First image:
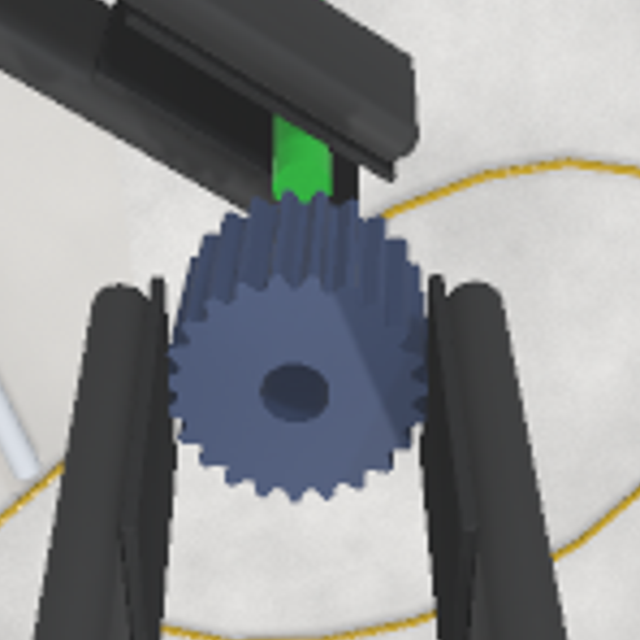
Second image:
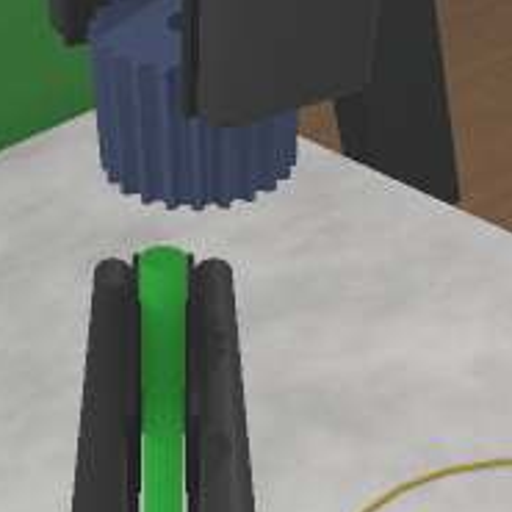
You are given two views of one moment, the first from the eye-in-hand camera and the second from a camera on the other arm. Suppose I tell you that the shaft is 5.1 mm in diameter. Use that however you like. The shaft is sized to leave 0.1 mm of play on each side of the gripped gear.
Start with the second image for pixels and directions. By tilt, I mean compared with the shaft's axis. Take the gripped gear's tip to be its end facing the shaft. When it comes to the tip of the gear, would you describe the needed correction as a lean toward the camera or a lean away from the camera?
Toward
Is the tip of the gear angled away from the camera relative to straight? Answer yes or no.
yes
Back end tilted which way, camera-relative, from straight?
Toward the camera.
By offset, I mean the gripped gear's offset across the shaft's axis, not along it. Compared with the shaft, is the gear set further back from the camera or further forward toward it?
Further back
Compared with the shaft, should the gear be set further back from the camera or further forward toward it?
Further forward
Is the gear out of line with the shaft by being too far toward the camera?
No
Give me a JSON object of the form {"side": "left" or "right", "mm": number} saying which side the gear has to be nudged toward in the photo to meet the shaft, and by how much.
{"side": "left", "mm": 4}
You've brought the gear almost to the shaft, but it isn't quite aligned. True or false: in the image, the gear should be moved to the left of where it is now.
True
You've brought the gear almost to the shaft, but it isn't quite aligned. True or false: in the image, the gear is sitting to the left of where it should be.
False
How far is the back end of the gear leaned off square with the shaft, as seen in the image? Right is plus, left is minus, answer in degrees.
-3°
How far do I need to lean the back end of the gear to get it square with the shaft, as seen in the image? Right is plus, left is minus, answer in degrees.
3°
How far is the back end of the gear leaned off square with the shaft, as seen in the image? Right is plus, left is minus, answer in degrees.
-3°
